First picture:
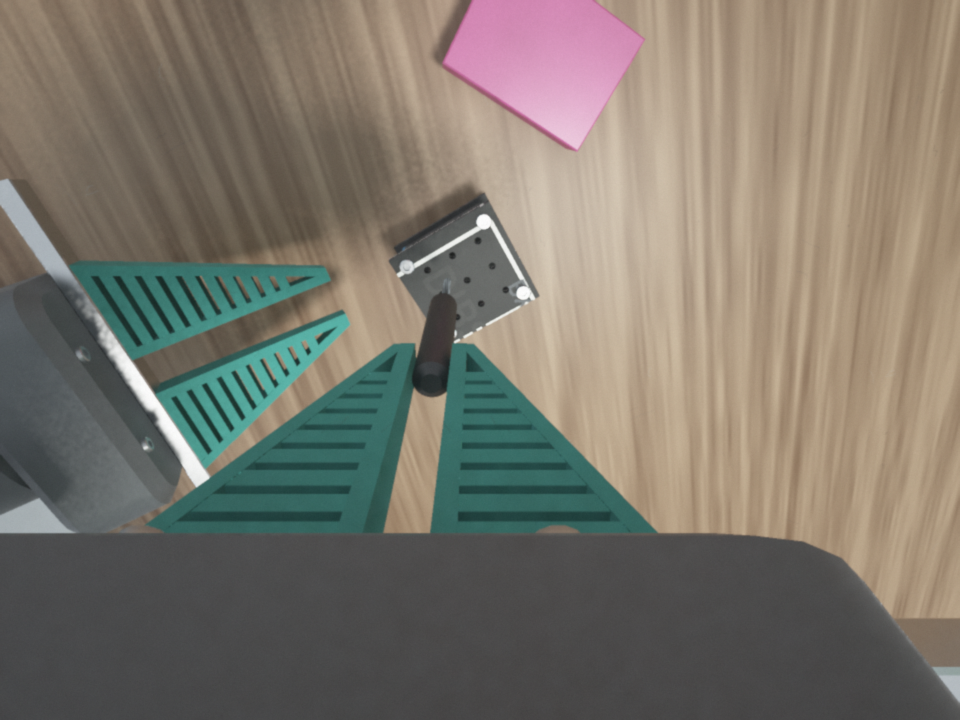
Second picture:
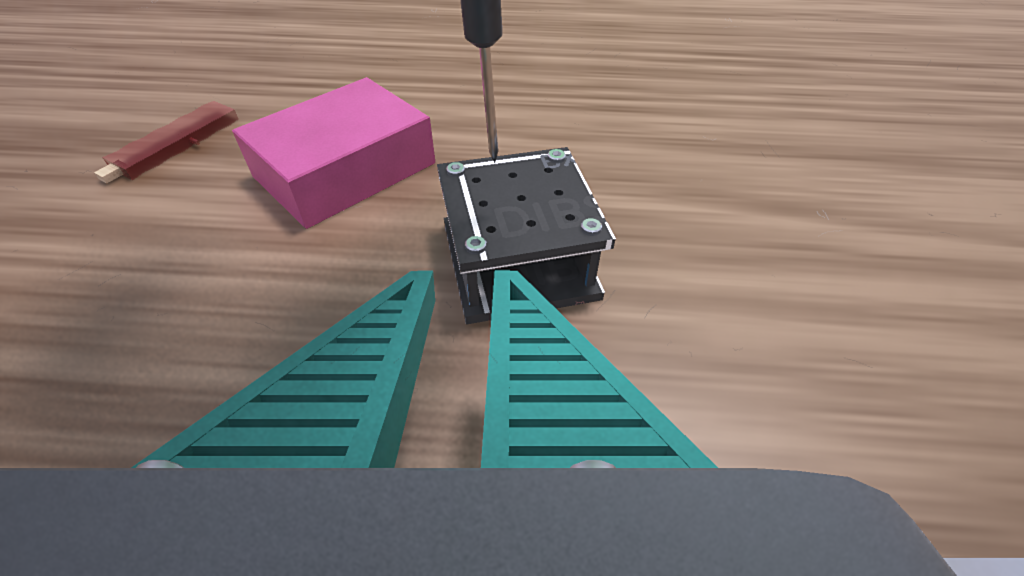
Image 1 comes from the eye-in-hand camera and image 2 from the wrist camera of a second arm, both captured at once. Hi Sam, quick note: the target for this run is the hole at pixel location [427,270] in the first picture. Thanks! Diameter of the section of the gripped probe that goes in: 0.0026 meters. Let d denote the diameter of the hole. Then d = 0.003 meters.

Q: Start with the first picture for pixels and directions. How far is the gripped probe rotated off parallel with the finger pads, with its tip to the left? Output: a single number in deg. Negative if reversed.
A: 1.1
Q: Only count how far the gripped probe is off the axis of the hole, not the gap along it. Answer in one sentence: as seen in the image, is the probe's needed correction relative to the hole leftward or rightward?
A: Its needed correction is leftward.
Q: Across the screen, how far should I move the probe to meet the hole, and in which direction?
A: 8.2 mm to the left
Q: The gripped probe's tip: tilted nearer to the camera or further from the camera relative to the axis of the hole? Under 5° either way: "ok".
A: ok
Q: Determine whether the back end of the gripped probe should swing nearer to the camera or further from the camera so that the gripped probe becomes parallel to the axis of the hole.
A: Further
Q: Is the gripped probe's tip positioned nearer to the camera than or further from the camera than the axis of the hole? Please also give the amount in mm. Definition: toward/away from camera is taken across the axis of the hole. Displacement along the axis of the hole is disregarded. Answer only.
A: 2.0 mm nearer
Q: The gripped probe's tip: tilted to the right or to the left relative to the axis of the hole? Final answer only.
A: Right
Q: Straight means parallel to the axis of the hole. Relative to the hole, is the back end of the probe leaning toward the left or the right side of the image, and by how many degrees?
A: Toward the left side, 2.5 degrees
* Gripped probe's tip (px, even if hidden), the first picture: (447, 278)
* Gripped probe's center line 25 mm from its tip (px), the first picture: (444, 297)
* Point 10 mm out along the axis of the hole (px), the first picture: (426, 277)
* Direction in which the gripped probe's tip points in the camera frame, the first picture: [-0.02, -0.39, 0.92]
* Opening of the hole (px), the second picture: (491, 229)
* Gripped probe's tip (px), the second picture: (494, 162)
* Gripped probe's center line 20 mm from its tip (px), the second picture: (488, 96)
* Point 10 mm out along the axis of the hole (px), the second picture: (490, 202)
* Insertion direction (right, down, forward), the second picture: [0.00, 0.66, 0.75]
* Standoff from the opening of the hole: 17.0 mm
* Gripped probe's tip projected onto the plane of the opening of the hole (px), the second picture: (495, 210)
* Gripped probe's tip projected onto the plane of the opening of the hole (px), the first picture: (447, 267)
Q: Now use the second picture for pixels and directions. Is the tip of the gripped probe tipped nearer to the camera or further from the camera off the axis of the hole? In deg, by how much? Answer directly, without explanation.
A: 1.4° further
